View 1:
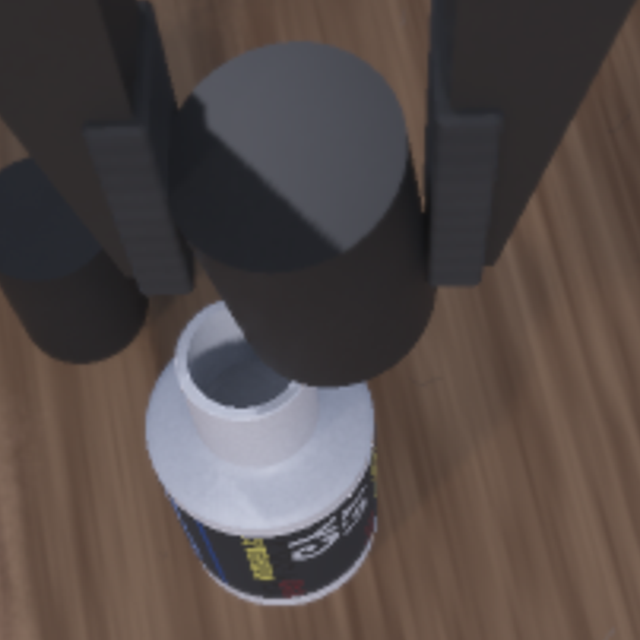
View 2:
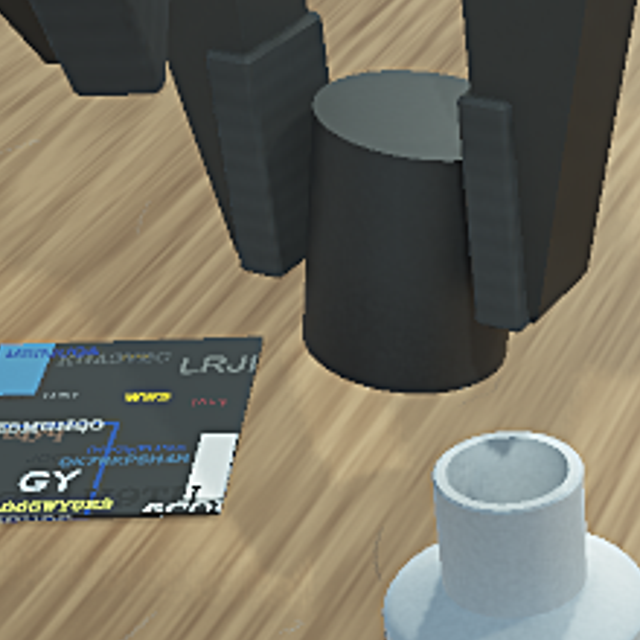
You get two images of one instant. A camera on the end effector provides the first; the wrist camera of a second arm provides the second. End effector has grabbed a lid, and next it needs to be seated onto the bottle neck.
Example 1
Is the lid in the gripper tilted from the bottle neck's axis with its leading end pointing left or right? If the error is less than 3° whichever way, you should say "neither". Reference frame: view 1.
Right
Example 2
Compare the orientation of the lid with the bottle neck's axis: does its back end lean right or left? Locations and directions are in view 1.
Left
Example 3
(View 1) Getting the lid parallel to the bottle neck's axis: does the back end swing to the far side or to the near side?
Far side
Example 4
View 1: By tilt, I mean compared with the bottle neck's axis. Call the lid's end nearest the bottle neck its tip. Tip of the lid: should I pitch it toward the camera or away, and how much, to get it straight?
Toward, 4°
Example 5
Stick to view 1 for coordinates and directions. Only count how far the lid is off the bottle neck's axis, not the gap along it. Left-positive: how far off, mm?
-11 mm
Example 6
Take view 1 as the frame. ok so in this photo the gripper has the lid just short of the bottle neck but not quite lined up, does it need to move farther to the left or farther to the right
farther to the left
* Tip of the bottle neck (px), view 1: (243, 356)
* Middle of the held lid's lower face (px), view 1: (336, 293)
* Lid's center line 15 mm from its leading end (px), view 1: (307, 219)
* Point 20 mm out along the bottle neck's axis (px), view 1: (219, 258)
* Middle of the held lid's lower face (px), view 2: (405, 343)
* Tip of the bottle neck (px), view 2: (507, 469)
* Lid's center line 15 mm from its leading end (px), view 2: (415, 211)
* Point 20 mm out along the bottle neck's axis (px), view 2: (495, 301)
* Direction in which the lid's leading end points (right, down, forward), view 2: [-0.13, 0.78, 0.62]
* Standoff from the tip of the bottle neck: 13 mm
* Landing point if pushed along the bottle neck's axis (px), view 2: (415, 446)
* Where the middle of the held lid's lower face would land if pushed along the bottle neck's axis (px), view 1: (341, 352)
